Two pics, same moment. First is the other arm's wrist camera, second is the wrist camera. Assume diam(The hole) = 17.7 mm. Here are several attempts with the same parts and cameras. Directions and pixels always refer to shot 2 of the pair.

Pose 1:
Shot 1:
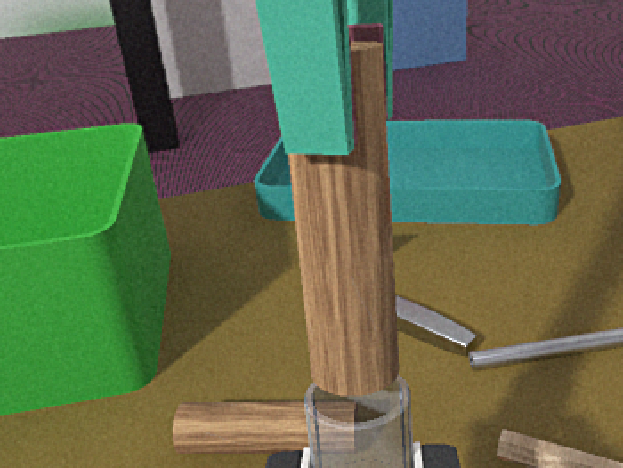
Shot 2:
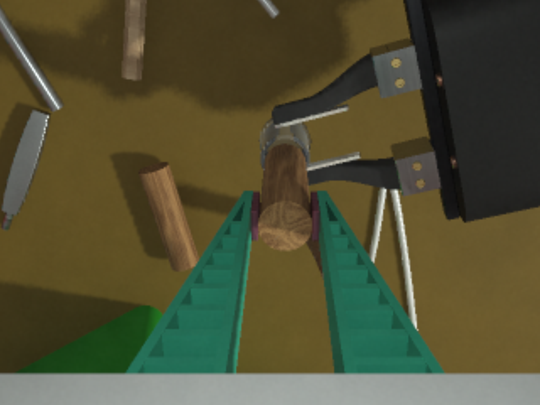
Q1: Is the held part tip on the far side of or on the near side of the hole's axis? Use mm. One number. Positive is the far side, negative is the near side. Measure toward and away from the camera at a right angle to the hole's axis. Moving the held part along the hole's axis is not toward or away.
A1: 0.0
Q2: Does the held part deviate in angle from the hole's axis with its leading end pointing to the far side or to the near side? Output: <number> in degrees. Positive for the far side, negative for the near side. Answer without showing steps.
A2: 0
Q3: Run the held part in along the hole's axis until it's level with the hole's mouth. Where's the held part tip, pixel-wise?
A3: [285, 159]
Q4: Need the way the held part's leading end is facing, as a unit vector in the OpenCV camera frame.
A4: [0.00, -0.40, 0.92]

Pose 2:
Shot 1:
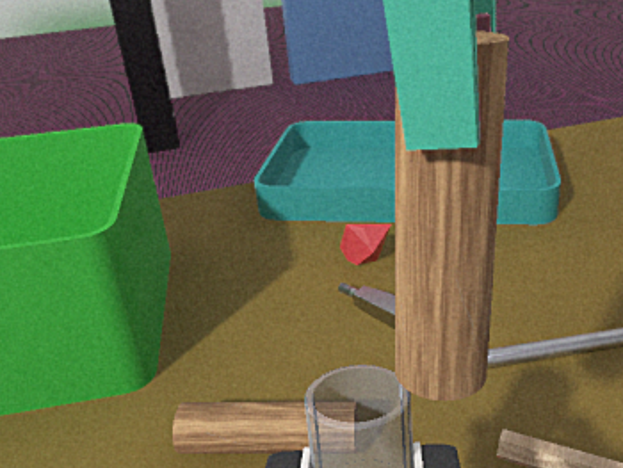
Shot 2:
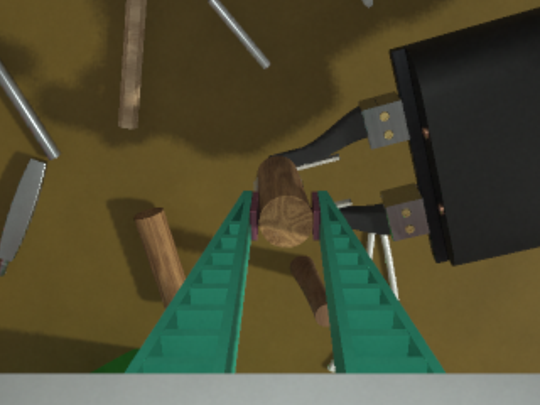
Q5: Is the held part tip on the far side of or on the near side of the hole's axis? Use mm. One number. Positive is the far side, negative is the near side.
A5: -16.4
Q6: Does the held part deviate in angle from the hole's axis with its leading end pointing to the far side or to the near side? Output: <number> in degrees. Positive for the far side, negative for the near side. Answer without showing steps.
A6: 3
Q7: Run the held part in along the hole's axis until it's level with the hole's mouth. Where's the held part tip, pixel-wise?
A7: [277, 171]
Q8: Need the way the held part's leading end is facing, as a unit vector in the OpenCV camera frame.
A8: [-0.06, -0.29, 0.95]

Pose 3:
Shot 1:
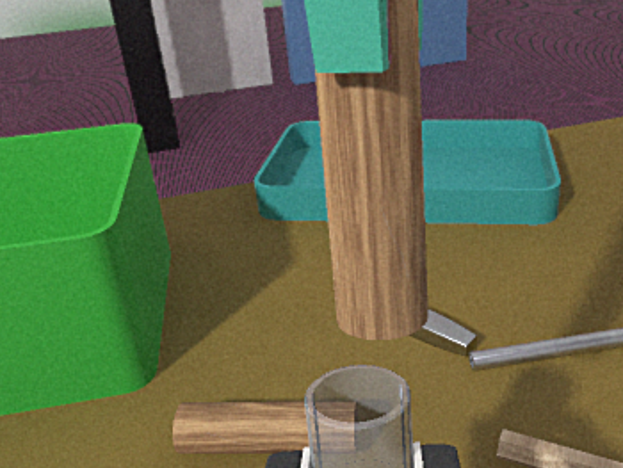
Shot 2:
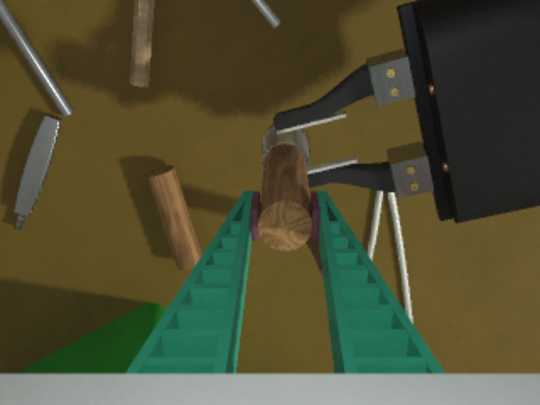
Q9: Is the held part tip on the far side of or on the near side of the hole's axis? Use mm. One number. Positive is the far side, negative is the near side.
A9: -5.9
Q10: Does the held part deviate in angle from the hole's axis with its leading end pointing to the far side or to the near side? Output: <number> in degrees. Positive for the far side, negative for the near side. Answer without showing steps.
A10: 0
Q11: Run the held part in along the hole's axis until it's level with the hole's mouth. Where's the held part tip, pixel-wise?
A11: [285, 150]
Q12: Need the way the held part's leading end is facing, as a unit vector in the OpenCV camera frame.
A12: [0.00, -0.40, 0.92]

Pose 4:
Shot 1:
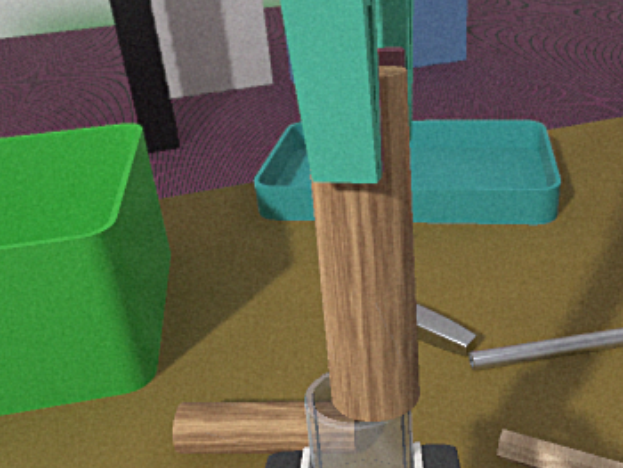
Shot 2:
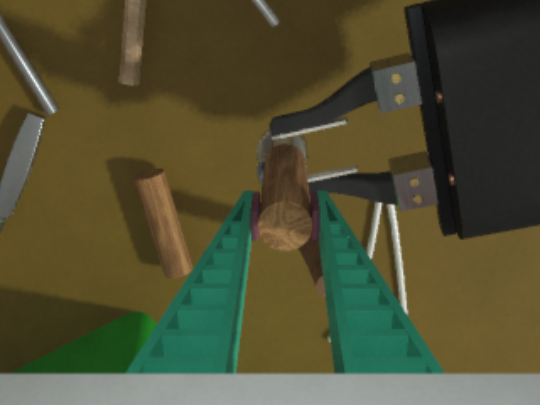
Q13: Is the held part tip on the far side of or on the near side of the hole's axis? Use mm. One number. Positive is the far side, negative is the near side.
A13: -4.1
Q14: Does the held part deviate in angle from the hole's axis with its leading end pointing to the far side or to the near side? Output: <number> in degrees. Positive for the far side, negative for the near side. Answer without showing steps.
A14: 0
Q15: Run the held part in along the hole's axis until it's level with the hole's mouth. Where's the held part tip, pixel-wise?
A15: [285, 162]
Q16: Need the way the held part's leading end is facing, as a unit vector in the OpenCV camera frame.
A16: [0.00, -0.40, 0.92]
